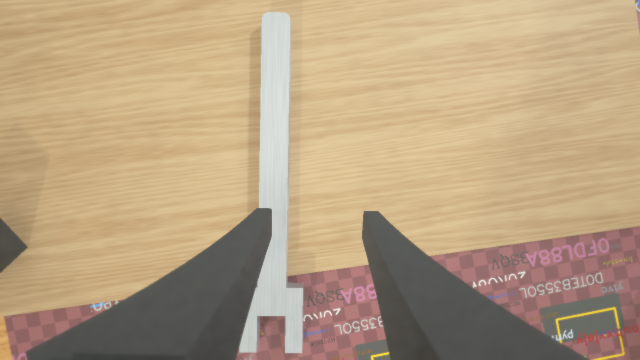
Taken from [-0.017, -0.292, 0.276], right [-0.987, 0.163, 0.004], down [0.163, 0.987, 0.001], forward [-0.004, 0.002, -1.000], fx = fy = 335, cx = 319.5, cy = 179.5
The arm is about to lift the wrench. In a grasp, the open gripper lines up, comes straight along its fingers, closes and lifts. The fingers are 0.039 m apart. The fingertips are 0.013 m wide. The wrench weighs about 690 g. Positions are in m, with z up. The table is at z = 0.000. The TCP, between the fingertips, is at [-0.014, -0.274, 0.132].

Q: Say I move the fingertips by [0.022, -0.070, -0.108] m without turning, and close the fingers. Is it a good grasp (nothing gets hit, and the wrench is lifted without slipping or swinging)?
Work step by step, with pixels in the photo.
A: Open fingertips: [248, 116] and [300, 117]
Their height above the table: 0.024 m
Way in: clear.
Between the pads: nothing. They close 0.010 m short of it.
Answer: No.

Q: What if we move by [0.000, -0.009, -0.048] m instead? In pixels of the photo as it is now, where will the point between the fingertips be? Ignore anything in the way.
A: [315, 196]

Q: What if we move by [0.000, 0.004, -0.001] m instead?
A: [319, 232]

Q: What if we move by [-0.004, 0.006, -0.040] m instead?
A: [327, 222]

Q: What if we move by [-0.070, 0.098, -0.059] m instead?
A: [457, 350]
